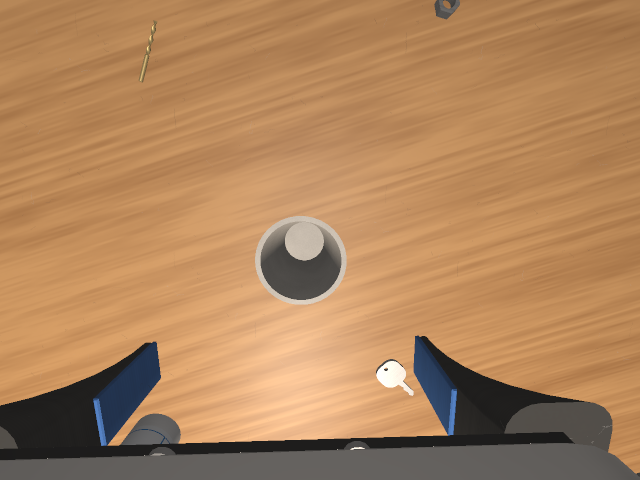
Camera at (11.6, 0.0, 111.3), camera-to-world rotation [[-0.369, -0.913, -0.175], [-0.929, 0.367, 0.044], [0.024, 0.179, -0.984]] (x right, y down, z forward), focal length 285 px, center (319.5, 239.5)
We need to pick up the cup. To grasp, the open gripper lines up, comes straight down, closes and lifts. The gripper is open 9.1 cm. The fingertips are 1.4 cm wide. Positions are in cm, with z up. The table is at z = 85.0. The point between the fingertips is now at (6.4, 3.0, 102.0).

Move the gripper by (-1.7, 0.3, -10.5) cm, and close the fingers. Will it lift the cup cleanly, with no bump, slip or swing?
No
